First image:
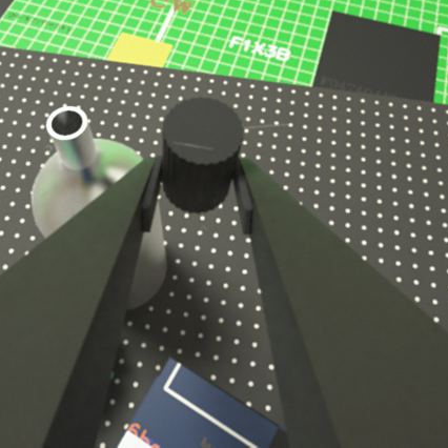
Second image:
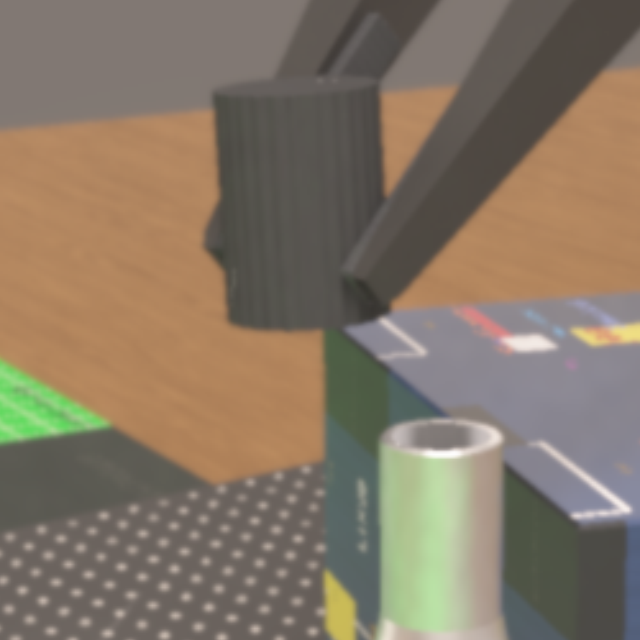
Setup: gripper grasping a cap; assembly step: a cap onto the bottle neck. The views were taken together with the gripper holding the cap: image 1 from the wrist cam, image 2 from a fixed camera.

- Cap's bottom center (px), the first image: (195, 182)
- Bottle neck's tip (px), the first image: (66, 122)
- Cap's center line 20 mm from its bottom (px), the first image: (202, 139)
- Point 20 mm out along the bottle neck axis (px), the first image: (48, 74)
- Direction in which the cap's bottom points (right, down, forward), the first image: [-0.07, 0.50, 0.86]
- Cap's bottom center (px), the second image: (309, 315)
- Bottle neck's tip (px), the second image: (441, 436)
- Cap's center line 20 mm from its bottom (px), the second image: (298, 123)
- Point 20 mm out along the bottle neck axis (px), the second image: (441, 217)
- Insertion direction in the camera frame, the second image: [0.02, 0.97, 0.25]
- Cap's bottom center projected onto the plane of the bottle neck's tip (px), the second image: (309, 334)
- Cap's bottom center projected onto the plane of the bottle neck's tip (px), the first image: (195, 186)
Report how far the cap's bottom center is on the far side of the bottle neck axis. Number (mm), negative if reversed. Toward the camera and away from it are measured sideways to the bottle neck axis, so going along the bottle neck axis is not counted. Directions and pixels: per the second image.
38.5
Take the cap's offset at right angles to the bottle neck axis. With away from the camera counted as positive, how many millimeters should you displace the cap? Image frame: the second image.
-38.5 mm
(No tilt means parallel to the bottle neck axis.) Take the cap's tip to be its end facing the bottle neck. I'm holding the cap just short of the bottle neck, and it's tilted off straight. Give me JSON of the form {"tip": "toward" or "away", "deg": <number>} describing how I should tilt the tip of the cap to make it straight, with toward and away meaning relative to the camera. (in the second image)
{"tip": "away", "deg": 2}
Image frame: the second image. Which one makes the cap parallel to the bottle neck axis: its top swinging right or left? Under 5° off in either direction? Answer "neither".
neither
